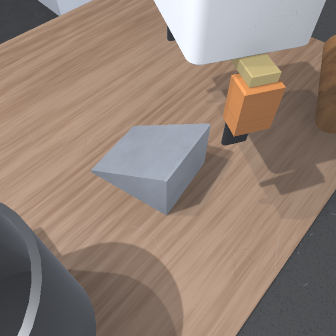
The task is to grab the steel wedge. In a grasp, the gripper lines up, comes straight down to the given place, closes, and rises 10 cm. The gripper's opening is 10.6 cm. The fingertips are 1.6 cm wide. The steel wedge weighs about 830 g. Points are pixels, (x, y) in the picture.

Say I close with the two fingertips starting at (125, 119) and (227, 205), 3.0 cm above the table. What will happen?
It slips out of the fingers as they lift.
